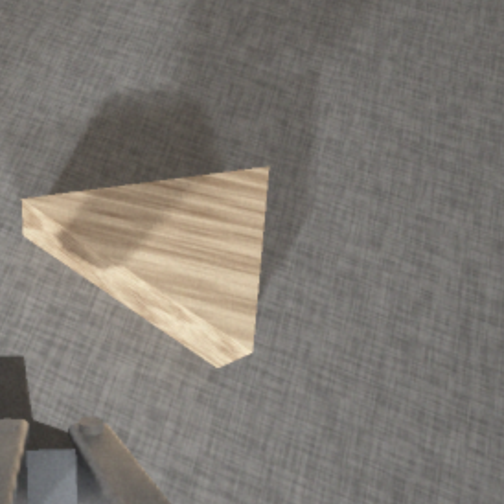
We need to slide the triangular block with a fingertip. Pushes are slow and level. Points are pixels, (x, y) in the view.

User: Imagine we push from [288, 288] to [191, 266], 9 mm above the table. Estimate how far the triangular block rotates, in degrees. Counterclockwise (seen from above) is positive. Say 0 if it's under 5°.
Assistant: 0

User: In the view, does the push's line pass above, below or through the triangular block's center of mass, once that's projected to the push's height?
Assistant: Through it

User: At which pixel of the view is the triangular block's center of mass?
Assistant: [167, 252]

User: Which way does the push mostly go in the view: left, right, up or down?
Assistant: left
